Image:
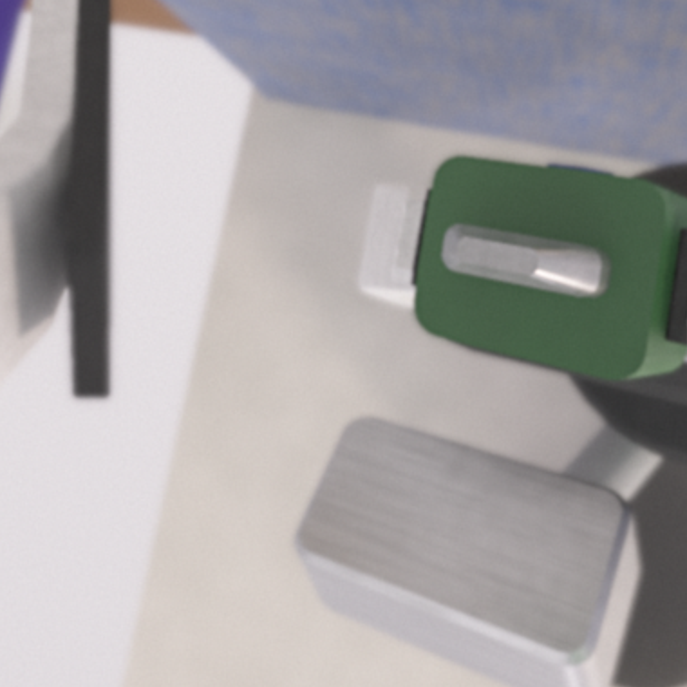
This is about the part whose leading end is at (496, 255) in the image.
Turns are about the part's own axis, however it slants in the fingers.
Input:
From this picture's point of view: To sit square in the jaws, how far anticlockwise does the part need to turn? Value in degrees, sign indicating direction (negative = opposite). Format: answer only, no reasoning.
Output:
0
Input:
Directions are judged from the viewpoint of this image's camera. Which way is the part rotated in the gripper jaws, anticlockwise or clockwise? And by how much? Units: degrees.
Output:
0 degrees
